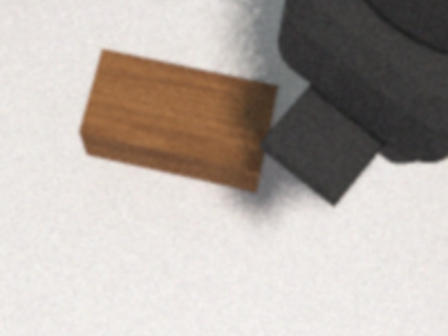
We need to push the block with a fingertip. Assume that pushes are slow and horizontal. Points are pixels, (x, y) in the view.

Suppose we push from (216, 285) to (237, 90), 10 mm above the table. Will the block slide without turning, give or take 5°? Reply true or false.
false
